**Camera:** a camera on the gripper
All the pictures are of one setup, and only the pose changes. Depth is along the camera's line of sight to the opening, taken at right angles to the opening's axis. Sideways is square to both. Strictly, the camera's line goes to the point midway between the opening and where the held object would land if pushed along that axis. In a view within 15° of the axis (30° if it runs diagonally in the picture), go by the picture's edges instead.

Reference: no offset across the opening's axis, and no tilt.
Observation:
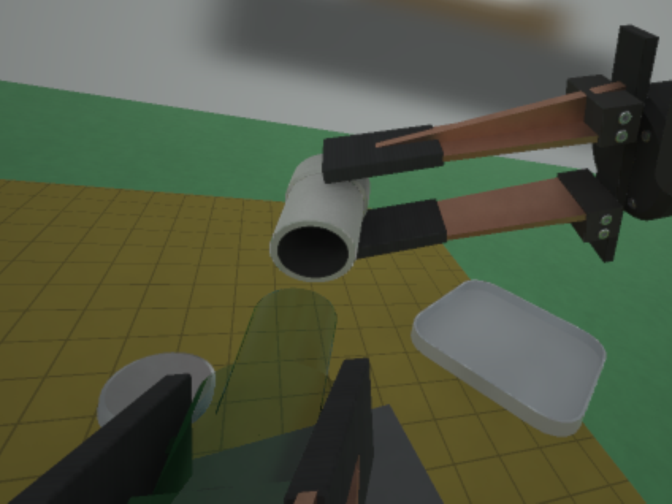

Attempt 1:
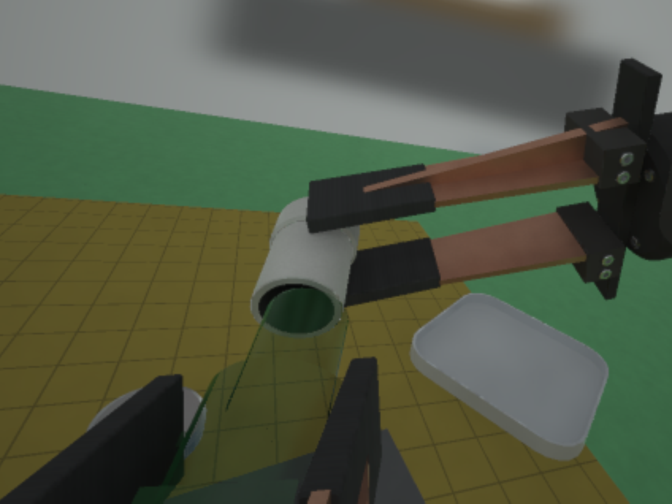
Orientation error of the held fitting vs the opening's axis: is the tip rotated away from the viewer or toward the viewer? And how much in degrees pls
away, 1°

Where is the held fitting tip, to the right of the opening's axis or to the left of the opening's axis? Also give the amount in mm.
right, 3.7 mm
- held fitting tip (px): [308, 315]

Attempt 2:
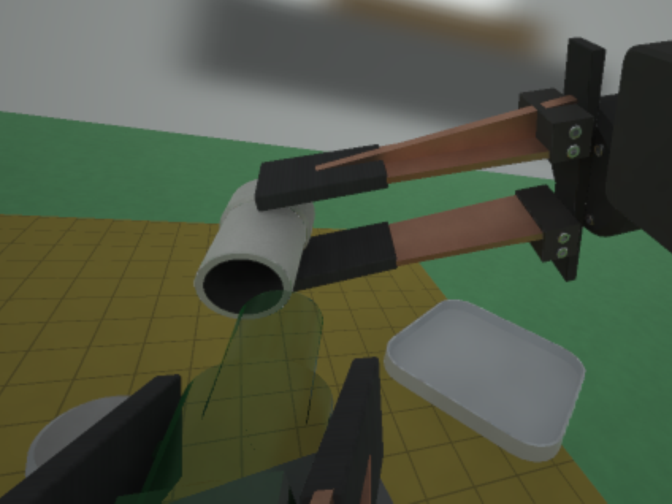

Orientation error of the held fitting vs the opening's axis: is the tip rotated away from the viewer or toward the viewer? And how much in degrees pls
0°

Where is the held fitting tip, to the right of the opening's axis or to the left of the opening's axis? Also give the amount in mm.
right, 13.2 mm
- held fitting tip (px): [282, 318]

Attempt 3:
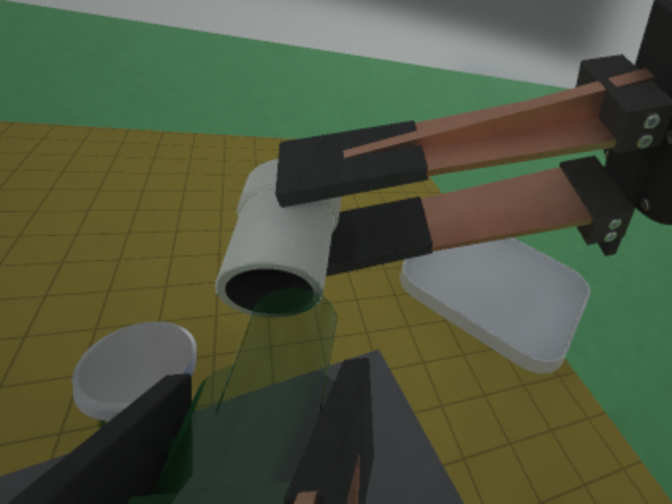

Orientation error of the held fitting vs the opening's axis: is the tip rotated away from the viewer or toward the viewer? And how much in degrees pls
away, 10°

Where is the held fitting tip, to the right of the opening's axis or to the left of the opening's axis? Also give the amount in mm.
right, 8.3 mm
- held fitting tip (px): [296, 315]

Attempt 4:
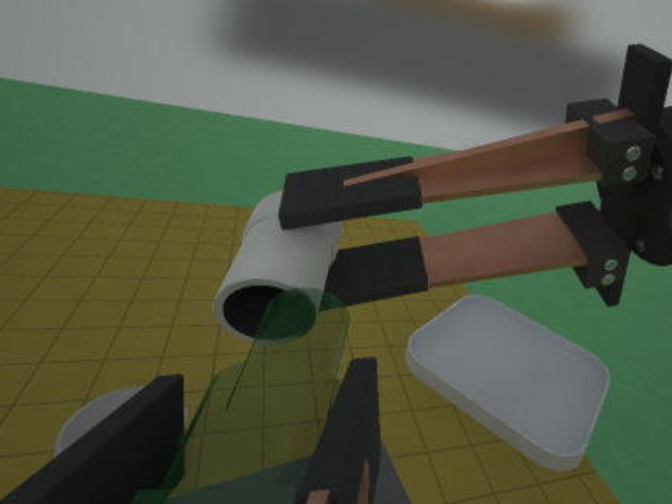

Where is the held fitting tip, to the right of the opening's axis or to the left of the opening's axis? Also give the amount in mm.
right, 11.9 mm
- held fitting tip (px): [309, 314]
